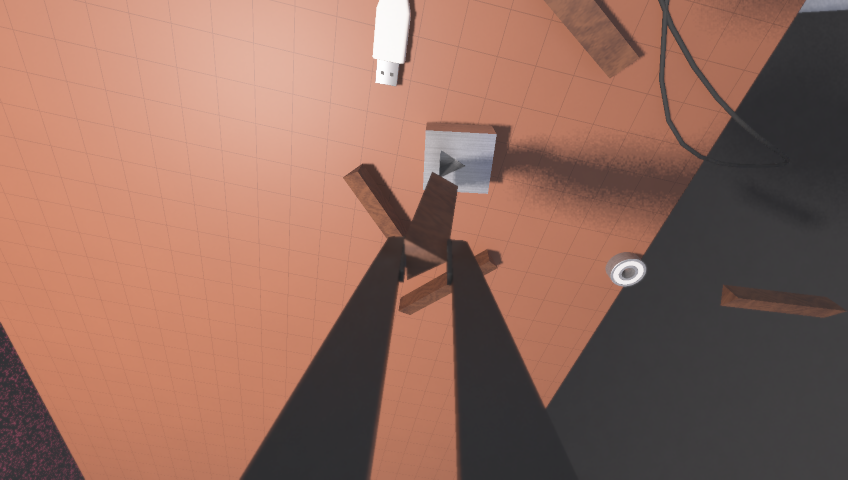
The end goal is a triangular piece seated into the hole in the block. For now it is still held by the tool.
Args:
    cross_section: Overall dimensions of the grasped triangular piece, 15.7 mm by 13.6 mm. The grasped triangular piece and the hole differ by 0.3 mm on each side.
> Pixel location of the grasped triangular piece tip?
(441, 186)

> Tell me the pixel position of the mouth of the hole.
(448, 165)

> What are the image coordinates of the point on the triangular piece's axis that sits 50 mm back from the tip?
(429, 224)

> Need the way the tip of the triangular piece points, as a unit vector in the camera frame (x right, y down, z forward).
[0.13, -0.44, 0.89]

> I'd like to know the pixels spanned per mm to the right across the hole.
1.7

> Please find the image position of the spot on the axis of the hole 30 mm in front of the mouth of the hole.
(449, 184)

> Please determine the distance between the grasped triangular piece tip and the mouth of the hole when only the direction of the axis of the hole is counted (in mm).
22.3 mm

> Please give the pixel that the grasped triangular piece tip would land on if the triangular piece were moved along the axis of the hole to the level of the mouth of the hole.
(440, 171)

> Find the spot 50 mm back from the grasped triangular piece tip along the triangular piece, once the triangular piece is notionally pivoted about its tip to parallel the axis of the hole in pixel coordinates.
(441, 231)

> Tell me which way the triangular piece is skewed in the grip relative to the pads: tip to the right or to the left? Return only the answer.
right

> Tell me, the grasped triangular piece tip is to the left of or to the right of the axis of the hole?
left

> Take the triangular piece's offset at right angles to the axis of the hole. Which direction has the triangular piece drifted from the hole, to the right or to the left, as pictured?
It has drifted to the left.

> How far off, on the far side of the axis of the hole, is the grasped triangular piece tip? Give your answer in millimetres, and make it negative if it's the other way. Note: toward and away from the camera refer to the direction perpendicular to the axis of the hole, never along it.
3.8

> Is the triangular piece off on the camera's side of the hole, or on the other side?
the other side

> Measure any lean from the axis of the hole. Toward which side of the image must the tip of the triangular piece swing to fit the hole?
Left

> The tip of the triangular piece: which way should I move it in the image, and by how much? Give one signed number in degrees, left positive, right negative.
5°

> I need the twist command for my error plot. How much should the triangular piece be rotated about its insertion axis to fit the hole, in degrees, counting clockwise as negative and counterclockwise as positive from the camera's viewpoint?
-5°

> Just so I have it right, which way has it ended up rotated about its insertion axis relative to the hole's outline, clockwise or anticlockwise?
Anticlockwise

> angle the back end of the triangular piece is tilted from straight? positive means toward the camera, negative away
+4°
